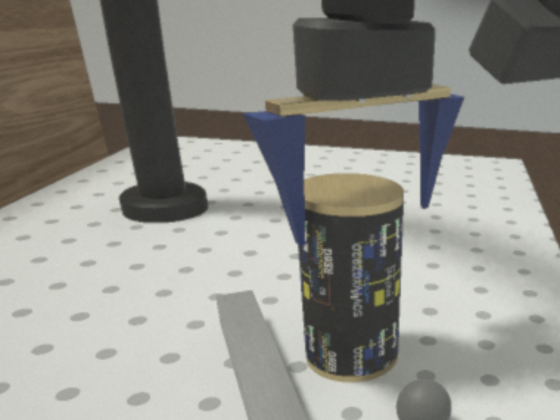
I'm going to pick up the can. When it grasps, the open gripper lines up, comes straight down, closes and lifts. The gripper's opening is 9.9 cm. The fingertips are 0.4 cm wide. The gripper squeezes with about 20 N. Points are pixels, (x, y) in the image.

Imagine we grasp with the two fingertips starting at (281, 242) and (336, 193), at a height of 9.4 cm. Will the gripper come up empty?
Yes
